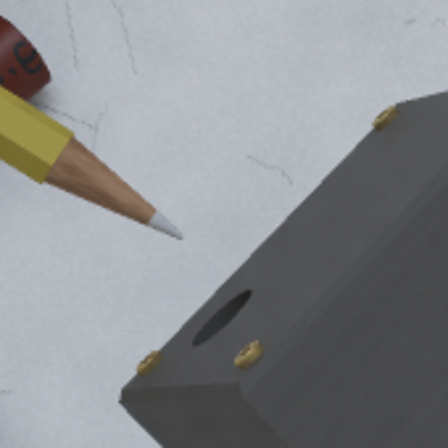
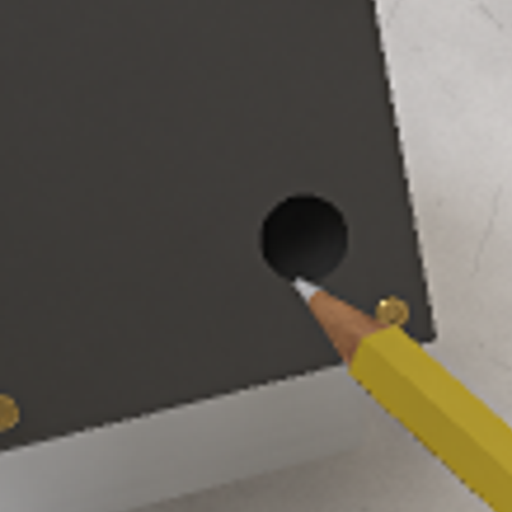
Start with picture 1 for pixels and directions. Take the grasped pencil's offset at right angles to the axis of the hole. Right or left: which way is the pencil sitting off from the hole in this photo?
right
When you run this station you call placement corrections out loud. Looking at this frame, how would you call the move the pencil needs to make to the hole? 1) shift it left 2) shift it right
1
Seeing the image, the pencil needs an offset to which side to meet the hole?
The left
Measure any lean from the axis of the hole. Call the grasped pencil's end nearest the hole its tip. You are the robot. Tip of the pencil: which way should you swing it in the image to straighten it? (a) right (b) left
b
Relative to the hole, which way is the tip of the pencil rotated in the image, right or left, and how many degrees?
Right, 14.2 degrees
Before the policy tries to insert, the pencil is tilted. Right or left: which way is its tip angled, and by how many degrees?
Right, 14.2 degrees
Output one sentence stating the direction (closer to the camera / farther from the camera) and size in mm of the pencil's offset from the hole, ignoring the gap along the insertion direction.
The pencil is 2.3 mm farther from the camera.
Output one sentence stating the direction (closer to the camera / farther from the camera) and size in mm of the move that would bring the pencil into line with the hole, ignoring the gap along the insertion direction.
Move it 2.3 mm closer to the camera.
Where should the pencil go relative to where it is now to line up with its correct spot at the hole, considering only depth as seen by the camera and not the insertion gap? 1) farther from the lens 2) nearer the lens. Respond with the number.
2
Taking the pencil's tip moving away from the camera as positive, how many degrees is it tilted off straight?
-11.2°
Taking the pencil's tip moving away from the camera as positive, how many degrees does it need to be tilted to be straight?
11.2°
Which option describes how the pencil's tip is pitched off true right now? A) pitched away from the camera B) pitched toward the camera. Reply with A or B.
B
